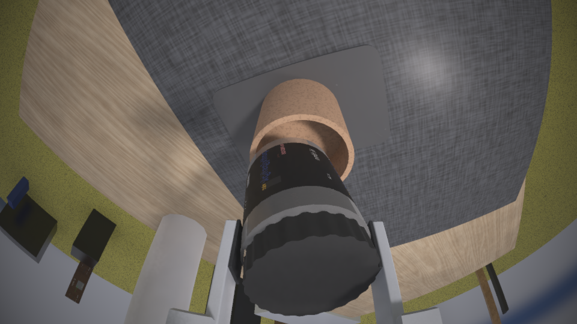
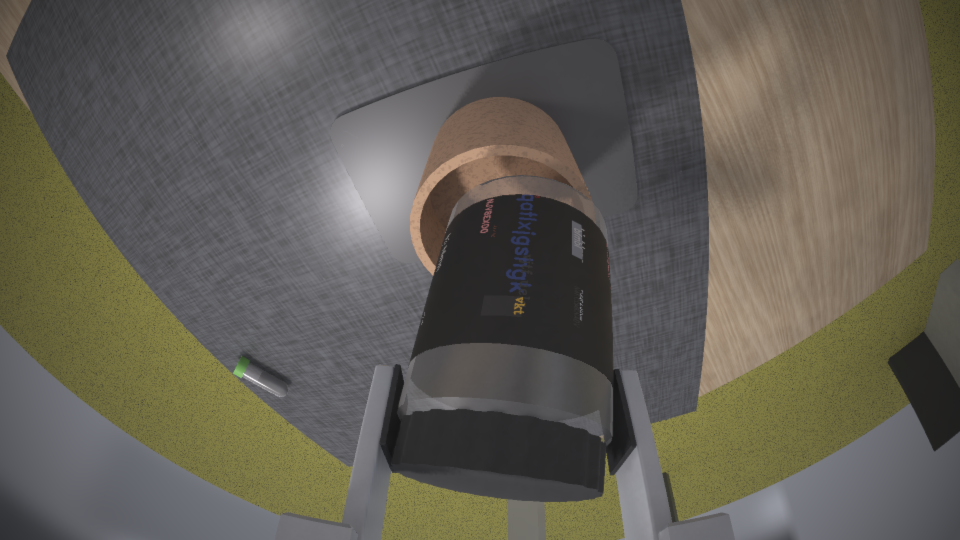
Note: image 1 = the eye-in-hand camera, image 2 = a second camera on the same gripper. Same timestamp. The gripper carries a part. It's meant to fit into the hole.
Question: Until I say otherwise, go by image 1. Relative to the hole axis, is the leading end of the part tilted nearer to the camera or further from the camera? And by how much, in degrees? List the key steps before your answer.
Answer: If it were straight, the part would be seen about 42° from end-on
It's seen about 30° from end-on
Its back end leans 42 - 30 = 12° nearer to the camera, so its leading end points further from the camera
Answer: 12 degrees further
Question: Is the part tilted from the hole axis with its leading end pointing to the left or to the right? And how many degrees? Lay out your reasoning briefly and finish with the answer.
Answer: Leading end at (289, 176)
50 mm back along its center line: (301, 226)
If it were straight, that would be at (287, 242)
The difference has a component of 13.4 px to the right
At about 2.05 px/mm, that's 13.4 / 2.05 = 6.5 mm
Its back end leans asin(6.5 / 50) = 7° that way, so its leading end points to the left
Answer: 7 degrees left
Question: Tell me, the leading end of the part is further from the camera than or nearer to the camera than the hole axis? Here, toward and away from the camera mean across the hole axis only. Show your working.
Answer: Image 1: leading end at (289, 176), hole at (302, 161)
Image 2: leading end at (527, 233), hole at (503, 233)
Let g be the gap along the axis, d the offset away from image 1's camera, and s the offset to the right in image 1
s ≈ -8.1 mm
In image 1 it looks 9.2 mm out along the axis: 0.62 g + 0.78 d + 0.03 s = 9.2
In image 2 it looks 0.7 mm out along the axis: 0.56 g - 0.83 d - 0.06 s = 0.7
Solving: g = 8.4 mm, d = 5.4 mm
Answer: Further
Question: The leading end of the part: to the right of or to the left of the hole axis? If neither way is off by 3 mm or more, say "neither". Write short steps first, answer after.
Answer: Leading end at (289, 176), hole at (302, 161)
Gap along the axis ≈ 8.4 mm
Pushed straight in, it lands at (289, 167)
Its miss has a component of 12.2 px to the left
Scale that way ≈ 1.5 px/mm
Offset = 12.2 / 1.5 = 8.1 mm
Answer: Left
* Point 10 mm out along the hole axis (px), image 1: (302, 171)
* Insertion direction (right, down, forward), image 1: [0.03, -0.62, 0.78]
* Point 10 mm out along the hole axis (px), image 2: (503, 248)
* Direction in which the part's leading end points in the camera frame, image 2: [0.16, -0.78, 0.61]
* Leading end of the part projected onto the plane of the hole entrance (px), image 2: (526, 221)
